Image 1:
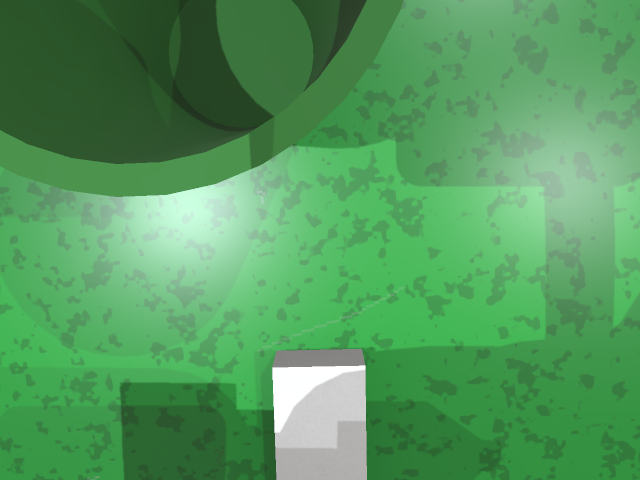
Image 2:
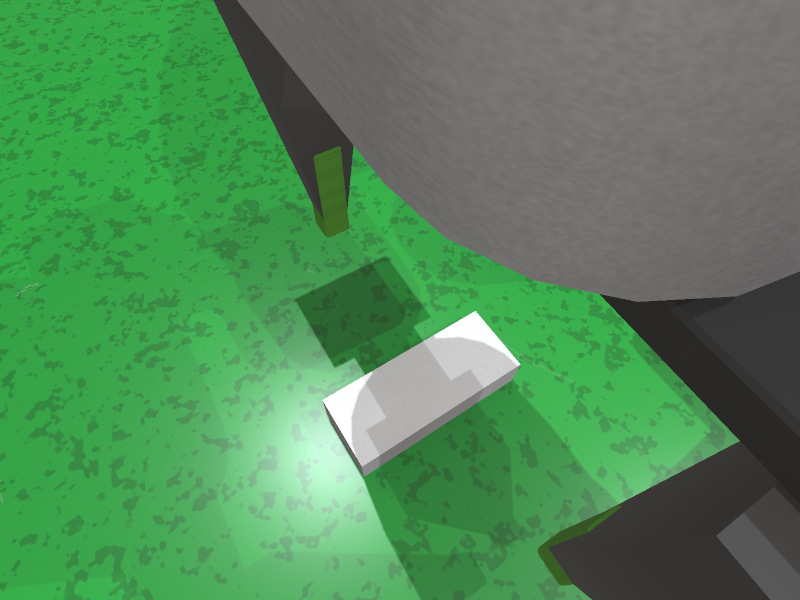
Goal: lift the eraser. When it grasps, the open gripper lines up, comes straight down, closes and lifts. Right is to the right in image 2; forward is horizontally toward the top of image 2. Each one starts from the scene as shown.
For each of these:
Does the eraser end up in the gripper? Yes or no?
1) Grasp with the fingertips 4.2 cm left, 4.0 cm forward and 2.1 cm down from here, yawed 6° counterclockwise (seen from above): No
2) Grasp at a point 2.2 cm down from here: Yes
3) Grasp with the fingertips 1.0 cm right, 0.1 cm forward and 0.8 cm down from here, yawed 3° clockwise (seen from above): No
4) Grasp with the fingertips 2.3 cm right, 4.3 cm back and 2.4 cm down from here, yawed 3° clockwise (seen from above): No
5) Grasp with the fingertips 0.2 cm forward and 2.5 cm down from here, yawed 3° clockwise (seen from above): Yes
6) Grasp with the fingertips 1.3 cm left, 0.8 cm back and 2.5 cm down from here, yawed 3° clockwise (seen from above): Yes
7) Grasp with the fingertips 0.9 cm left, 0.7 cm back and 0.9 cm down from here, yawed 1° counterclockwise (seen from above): No
